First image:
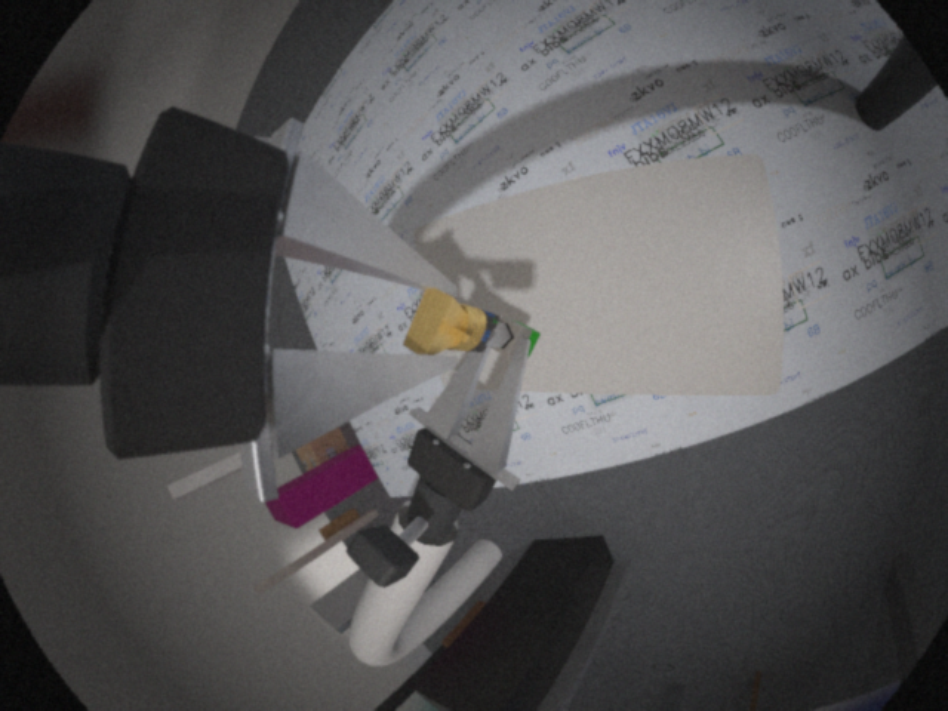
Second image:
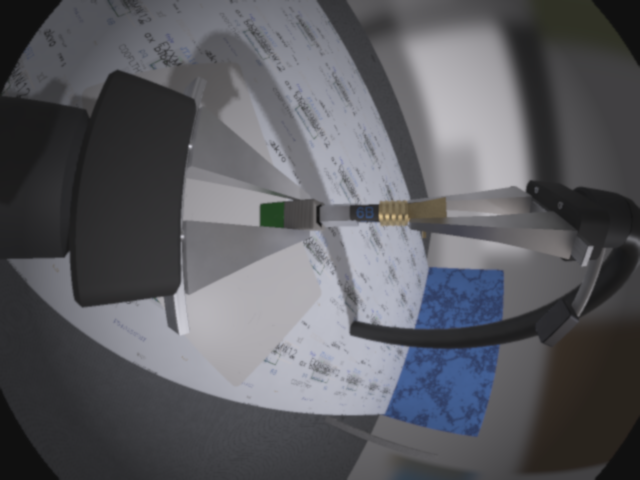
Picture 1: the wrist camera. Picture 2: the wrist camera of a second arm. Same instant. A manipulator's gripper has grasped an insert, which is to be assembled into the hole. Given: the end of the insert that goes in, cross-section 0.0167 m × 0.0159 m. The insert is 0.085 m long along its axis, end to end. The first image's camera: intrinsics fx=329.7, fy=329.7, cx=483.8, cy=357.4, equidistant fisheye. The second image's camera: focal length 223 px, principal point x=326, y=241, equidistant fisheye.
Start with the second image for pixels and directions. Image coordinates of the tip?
x=323, y=215
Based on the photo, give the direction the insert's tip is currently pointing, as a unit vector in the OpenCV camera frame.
[-0.94, 0.00, 0.33]
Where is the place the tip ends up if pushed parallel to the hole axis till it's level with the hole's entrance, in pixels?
x=319, y=215
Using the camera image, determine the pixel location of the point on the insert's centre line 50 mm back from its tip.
x=392, y=213
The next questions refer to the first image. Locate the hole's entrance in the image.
x=501, y=335
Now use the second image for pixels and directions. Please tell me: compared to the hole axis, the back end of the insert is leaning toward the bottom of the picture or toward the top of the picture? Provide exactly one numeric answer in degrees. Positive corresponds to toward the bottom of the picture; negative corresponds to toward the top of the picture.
0.1
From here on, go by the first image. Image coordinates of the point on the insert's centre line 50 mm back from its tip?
x=463, y=328
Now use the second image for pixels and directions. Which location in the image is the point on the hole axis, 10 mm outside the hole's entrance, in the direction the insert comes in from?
x=332, y=214
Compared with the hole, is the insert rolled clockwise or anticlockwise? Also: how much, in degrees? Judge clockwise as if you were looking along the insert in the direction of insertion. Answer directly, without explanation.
0.0°
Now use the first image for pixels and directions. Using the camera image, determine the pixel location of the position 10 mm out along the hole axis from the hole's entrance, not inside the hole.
x=495, y=334
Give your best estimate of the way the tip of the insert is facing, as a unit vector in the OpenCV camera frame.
[0.45, 0.01, 0.90]
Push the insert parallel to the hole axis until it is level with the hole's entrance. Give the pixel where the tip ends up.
x=501, y=335
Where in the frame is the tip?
x=499, y=335
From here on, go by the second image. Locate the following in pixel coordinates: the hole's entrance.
x=319, y=215
